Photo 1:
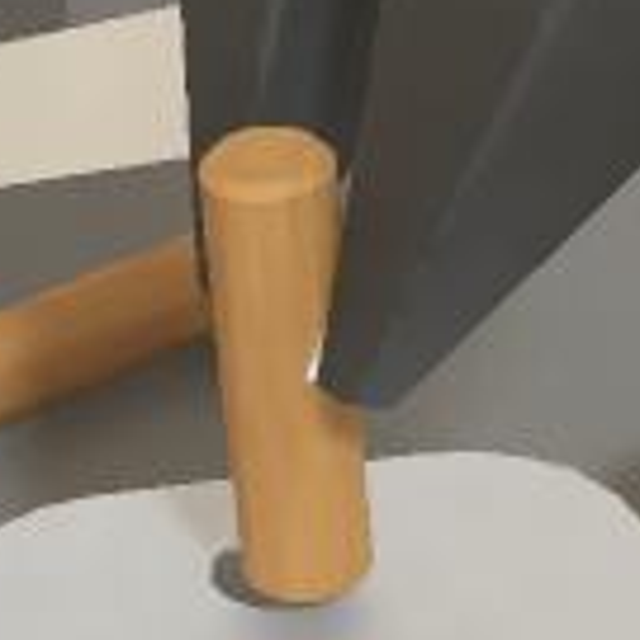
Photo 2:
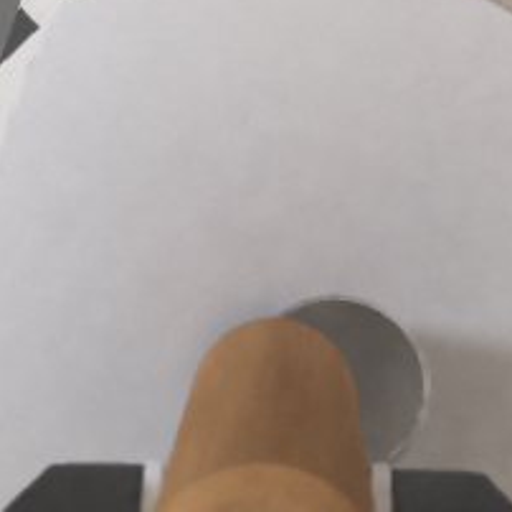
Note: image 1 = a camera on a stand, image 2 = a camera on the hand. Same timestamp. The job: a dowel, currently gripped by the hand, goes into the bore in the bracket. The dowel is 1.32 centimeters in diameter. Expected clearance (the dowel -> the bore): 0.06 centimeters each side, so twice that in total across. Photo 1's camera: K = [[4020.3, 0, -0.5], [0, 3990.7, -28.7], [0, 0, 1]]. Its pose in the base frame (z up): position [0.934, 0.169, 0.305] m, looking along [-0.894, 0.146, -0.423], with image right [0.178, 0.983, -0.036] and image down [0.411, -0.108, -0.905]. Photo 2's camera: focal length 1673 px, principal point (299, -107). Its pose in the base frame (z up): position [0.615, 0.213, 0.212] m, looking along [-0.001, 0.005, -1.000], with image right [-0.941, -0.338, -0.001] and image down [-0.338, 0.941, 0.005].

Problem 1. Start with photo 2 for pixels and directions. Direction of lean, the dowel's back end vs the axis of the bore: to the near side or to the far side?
near side
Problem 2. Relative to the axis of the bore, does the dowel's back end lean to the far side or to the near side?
near side
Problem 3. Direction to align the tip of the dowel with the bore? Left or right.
right
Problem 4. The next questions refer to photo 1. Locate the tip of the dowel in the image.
(308, 571)
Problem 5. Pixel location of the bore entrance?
(281, 566)
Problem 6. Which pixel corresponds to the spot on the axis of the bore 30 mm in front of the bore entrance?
(279, 312)
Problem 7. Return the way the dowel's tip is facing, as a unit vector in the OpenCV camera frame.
[0.12, 0.88, 0.46]
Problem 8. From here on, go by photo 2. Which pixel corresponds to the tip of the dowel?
(273, 398)
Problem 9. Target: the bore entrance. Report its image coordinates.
(335, 390)
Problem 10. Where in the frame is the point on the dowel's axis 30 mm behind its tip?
(266, 501)
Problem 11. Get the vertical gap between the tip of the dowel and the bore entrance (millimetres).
2.3 mm
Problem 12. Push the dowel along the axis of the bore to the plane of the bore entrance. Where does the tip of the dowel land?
(273, 390)
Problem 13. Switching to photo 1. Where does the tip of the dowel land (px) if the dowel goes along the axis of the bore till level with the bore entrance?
(308, 590)
